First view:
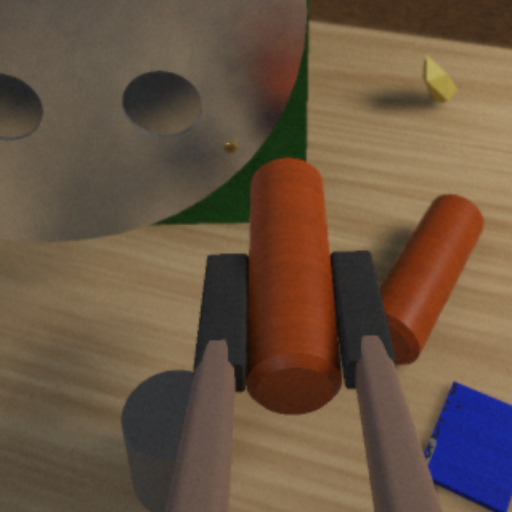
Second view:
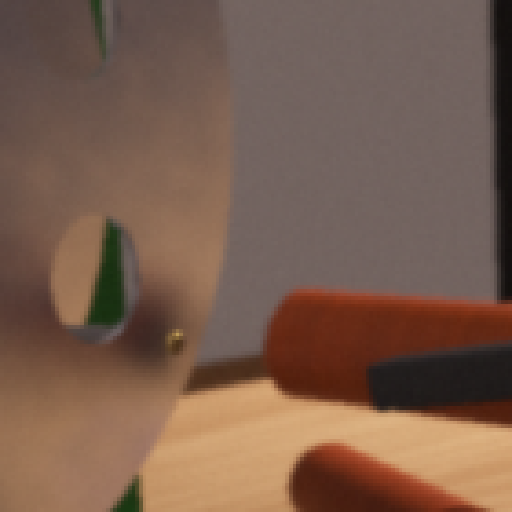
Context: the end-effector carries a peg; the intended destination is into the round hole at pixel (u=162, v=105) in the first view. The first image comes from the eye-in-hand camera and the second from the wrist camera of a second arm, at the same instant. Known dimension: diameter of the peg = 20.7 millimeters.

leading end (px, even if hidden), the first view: (286, 181)
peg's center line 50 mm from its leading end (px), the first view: (291, 324)
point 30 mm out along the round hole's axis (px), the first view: (148, 168)
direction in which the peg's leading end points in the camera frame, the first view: [-0.03, -0.55, 0.83]
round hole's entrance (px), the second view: (97, 279)
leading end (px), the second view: (290, 342)
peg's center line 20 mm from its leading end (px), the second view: (383, 352)
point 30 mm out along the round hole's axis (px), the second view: (231, 282)
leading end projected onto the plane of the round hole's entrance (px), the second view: (228, 339)
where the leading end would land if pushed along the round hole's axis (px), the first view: (285, 151)
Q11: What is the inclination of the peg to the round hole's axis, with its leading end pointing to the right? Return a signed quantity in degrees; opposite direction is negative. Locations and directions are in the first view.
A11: -0.1
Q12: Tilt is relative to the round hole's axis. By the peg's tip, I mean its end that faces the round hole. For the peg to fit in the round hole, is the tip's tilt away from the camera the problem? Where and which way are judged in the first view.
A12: No
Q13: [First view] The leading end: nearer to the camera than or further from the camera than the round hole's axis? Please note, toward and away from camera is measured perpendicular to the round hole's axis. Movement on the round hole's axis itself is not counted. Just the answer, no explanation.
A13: further
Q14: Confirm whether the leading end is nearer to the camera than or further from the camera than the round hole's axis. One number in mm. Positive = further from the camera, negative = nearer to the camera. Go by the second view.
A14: 39
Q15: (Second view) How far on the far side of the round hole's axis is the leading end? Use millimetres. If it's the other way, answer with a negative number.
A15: 39
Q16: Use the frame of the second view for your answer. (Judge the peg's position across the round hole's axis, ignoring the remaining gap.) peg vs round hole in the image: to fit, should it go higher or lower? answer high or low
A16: high
